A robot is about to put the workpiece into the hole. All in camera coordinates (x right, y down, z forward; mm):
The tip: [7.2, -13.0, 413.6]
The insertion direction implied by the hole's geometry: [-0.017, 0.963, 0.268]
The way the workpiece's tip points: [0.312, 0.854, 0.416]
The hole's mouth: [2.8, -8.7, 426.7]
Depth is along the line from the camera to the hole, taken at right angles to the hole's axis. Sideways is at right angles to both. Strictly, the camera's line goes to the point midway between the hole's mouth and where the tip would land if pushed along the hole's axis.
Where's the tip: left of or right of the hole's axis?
Right

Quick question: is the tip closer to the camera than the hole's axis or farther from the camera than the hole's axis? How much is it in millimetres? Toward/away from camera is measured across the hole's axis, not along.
11.3 mm closer

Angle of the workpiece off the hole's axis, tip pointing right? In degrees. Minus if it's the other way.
19.0

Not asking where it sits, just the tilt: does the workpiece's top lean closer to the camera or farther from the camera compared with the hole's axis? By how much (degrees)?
10.8° closer
